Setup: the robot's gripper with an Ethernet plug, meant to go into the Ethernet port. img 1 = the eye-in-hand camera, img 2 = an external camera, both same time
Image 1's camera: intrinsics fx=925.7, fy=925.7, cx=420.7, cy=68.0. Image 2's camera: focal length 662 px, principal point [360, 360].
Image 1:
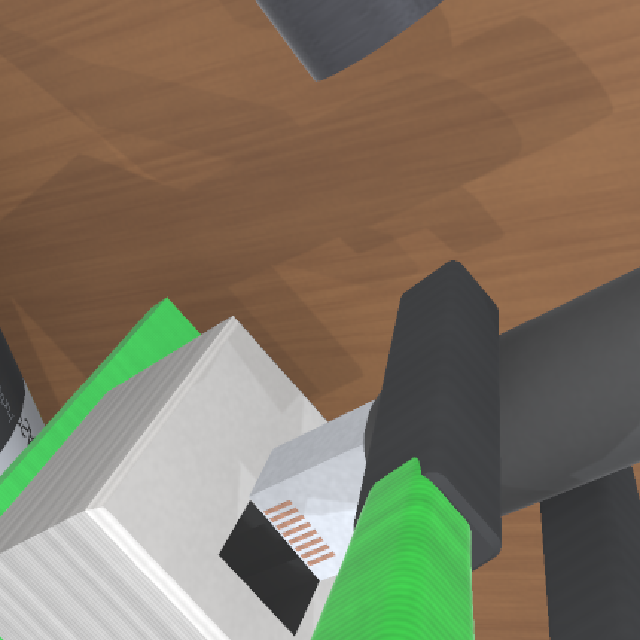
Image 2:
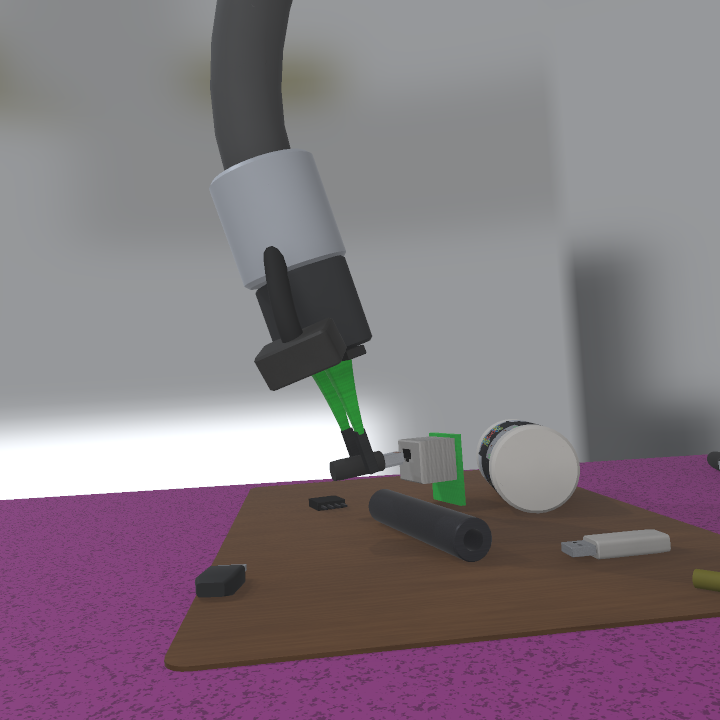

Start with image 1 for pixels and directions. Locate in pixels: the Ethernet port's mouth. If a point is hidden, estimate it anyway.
[271, 566]

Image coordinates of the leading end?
[294, 514]

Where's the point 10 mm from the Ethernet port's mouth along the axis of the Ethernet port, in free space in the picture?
[335, 541]

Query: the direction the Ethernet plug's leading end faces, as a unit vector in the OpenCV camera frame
[-0.78, 0.50, 0.37]

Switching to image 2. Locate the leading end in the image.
[400, 456]

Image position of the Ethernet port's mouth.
[406, 453]

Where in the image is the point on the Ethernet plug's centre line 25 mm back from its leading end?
[368, 463]

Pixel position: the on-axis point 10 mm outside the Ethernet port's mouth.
[394, 455]

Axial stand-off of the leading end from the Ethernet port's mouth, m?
0.0073 m

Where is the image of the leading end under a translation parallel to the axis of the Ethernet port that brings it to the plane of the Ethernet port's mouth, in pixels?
[409, 455]

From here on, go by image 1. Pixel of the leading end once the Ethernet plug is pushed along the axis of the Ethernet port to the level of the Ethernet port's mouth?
[249, 533]

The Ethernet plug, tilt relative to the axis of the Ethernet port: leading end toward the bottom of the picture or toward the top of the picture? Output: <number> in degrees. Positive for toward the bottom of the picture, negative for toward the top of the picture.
+0.8

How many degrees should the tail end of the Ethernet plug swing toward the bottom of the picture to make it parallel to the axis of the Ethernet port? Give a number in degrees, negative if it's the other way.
+0.8

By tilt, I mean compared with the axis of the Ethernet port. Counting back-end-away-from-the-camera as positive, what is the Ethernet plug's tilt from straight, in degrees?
6.8 degrees

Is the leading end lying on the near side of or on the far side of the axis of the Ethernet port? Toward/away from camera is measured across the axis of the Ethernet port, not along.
Near side

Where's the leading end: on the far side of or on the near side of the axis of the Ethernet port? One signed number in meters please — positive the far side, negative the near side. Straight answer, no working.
-0.0018

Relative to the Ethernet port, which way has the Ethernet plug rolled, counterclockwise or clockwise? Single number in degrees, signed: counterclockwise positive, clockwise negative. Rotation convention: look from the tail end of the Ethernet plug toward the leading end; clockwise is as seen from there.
0.0

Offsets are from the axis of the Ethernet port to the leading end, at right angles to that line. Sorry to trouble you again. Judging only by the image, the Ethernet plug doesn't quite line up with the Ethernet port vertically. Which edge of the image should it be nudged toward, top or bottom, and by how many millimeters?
Bottom, 3.8 mm

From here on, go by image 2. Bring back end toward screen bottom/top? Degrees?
Toward screen top, 5.6°

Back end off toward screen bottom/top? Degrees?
Toward screen bottom, 5.6°
